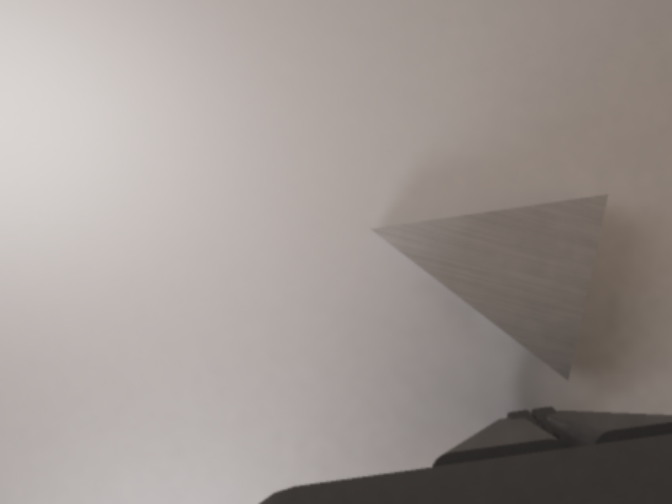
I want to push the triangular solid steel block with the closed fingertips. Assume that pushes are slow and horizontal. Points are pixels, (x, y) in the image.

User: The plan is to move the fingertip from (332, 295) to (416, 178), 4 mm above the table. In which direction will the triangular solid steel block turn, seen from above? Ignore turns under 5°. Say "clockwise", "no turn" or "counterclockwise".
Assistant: clockwise
